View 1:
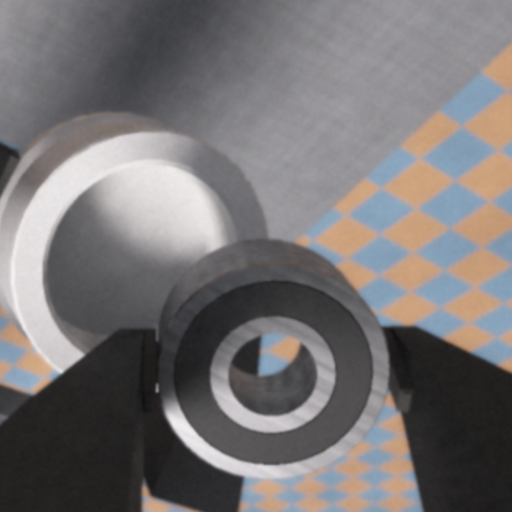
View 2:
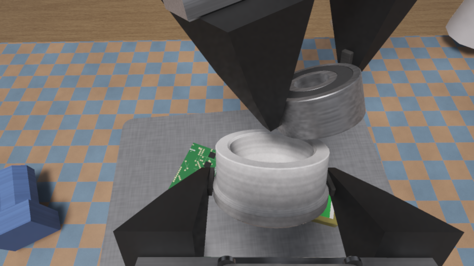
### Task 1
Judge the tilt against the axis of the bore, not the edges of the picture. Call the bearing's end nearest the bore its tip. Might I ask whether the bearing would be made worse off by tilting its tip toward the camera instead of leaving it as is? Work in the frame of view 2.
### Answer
No

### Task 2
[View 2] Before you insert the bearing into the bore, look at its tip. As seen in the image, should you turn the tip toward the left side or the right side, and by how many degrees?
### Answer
The left side, 15.7 degrees

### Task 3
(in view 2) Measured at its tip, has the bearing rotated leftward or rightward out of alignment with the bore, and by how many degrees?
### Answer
Rightward, 15.7°

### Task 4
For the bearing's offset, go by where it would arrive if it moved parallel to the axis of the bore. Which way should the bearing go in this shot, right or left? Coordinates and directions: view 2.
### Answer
It should go left.

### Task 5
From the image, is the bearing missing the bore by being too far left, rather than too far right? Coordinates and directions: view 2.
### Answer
No
